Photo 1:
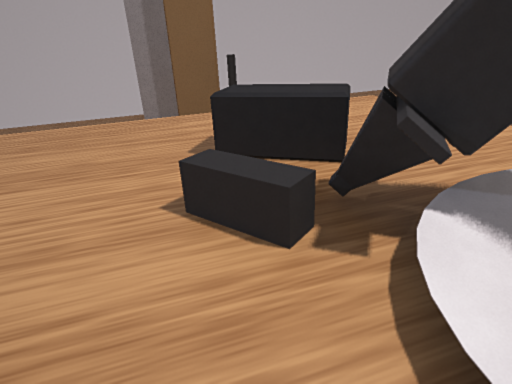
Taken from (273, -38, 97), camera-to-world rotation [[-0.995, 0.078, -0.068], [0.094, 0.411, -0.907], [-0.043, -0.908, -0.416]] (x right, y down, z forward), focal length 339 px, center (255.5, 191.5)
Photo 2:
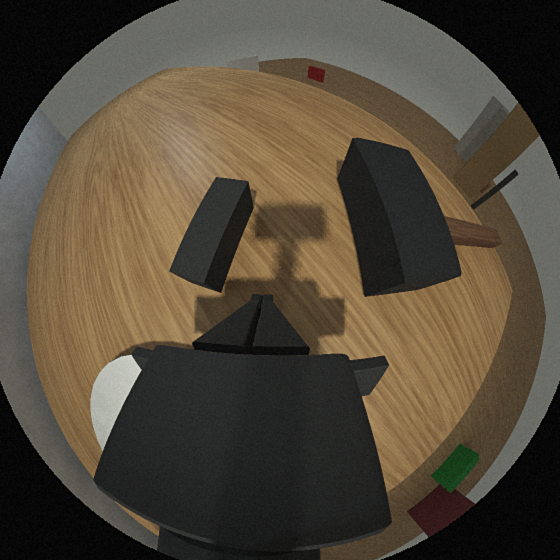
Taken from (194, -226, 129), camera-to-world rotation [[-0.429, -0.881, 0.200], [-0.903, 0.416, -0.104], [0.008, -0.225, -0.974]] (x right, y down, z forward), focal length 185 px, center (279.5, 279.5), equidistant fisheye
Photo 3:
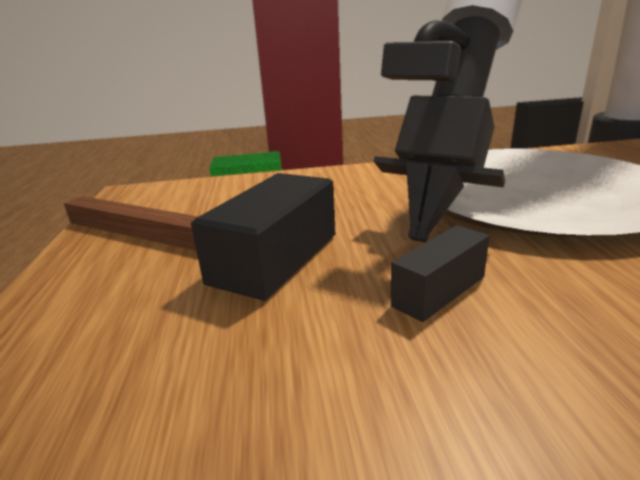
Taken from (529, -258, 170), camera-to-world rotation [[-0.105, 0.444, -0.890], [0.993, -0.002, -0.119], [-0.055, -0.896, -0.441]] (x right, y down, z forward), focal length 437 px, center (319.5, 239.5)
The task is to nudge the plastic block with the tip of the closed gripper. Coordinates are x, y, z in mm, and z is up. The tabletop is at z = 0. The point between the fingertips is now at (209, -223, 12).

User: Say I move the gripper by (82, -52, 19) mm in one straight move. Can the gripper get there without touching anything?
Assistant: Yes.

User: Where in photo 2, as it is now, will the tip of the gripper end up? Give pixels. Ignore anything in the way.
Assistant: (281, 167)
